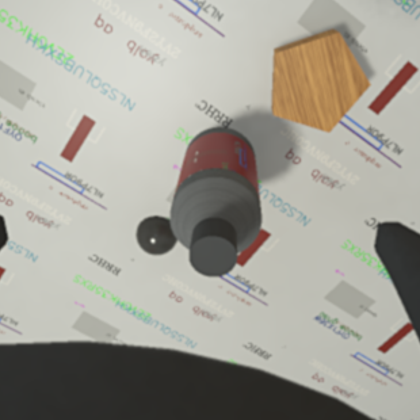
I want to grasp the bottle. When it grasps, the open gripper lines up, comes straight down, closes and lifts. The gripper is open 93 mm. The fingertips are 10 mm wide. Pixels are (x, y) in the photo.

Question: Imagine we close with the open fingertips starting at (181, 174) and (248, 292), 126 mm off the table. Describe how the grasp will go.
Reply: It's held firmly, and lifts cleanly.
